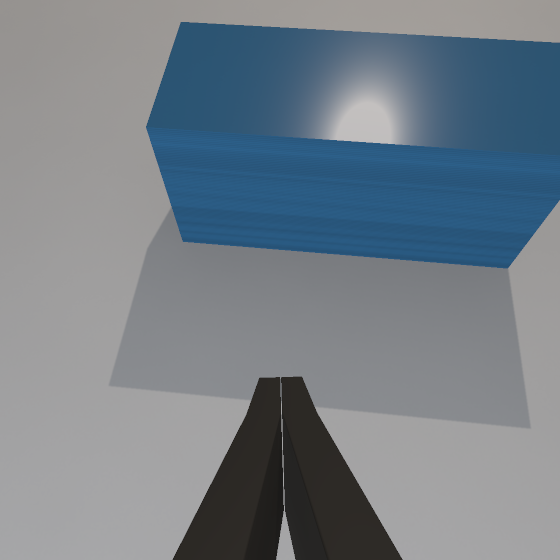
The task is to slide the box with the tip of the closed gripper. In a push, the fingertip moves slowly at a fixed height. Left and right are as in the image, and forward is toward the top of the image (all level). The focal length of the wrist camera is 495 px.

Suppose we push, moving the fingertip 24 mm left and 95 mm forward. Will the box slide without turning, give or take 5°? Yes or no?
No

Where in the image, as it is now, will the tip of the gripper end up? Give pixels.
(208, 125)

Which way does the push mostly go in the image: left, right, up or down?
up

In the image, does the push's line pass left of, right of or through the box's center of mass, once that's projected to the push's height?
Left of it

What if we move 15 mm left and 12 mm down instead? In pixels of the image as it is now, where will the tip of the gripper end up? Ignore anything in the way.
(223, 433)

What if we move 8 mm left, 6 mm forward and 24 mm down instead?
(252, 419)
